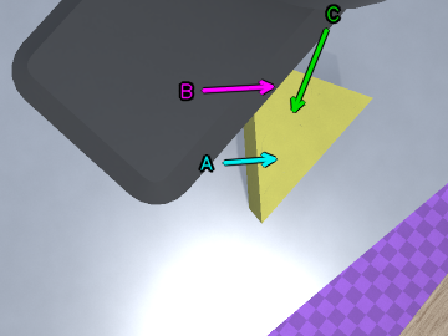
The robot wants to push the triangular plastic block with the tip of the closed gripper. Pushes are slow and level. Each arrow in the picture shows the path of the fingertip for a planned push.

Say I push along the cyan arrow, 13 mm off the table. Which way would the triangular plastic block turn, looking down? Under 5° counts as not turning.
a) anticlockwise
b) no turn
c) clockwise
a
